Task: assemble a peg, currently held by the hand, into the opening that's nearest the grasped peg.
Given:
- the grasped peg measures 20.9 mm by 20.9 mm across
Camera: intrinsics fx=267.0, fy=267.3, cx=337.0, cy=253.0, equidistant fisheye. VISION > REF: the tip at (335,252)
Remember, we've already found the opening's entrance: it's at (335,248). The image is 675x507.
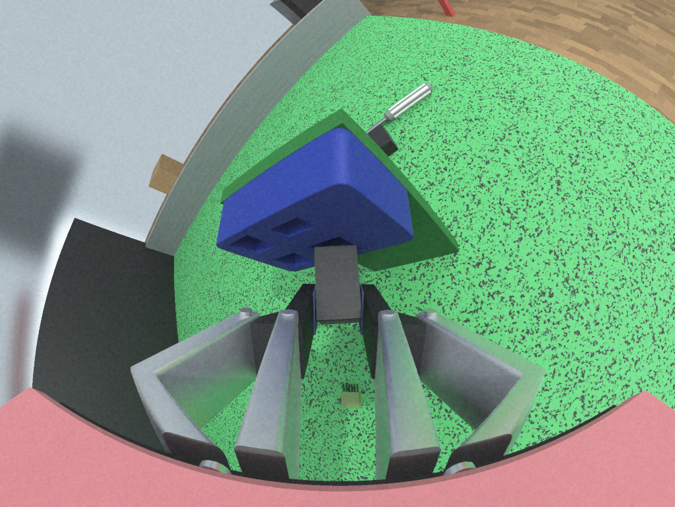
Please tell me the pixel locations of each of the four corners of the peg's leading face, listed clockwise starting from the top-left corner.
(315,246), (354,244), (352,256), (318,258)
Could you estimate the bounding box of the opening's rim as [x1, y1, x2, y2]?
[307, 236, 362, 257]
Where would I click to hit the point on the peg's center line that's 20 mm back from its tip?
(337,288)
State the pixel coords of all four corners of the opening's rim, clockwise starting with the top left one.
(307,247), (338,236), (362,249), (332,257)
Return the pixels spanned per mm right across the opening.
1.9
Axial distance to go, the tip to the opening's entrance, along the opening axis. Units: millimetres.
1.7 mm
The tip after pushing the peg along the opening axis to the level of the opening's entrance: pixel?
(335,249)
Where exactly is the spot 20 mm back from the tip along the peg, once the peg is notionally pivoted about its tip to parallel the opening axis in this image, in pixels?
(335,288)
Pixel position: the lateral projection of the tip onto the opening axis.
(335,251)
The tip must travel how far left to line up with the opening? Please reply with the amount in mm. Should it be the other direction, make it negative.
0.1
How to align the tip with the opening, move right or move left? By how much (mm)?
0.1 mm left
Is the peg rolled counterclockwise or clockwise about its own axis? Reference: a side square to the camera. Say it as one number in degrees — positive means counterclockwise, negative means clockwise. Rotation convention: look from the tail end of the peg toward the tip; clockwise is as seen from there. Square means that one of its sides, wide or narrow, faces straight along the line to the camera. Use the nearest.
-1
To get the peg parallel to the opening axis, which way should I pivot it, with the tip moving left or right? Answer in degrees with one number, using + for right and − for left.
3
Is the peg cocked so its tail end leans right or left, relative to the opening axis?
Right
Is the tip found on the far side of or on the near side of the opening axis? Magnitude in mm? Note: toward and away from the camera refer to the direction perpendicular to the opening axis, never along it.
1.3 mm to the far side
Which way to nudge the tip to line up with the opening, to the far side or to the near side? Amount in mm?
1.3 mm to the near side
